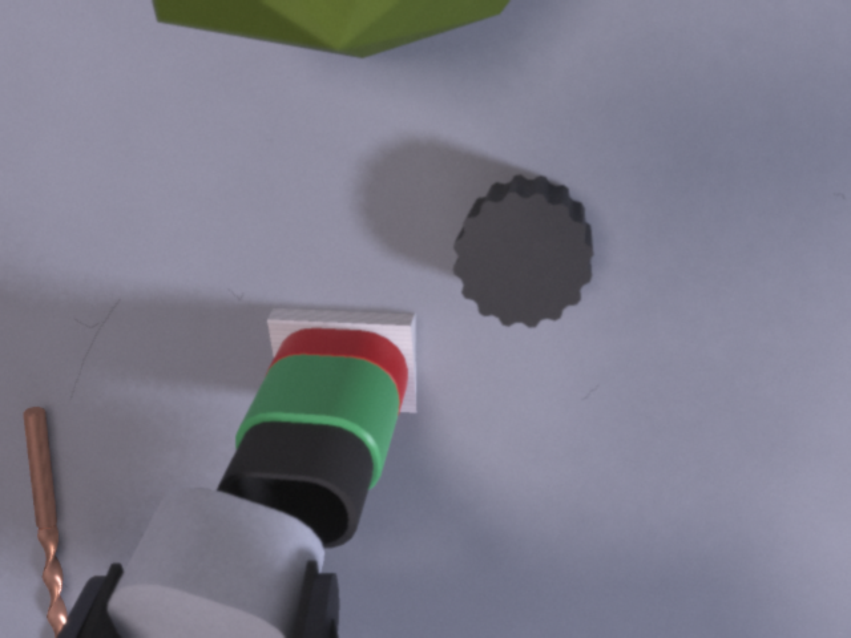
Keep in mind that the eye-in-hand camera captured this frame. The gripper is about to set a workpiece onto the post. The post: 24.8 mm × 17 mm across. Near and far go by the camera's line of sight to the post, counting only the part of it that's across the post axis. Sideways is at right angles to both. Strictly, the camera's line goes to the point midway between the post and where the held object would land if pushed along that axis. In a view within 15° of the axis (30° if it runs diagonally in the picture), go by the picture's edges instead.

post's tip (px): [285, 511]
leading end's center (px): [240, 537]
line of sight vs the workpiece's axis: 56°
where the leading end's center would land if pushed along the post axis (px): [253, 508]

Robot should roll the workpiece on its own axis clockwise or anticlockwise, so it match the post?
anticlockwise

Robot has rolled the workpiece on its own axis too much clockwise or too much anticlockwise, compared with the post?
clockwise

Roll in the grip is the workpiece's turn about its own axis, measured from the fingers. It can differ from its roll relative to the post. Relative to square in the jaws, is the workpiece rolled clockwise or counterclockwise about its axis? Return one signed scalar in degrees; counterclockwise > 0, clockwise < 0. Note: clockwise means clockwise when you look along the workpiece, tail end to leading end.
-21

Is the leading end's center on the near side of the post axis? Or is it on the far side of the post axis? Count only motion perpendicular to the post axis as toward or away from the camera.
far side

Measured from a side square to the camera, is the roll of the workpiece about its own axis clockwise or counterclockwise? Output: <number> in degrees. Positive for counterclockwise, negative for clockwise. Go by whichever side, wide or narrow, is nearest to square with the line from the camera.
3

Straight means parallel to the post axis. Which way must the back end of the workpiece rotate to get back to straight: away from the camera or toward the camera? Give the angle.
Toward the camera, 5°
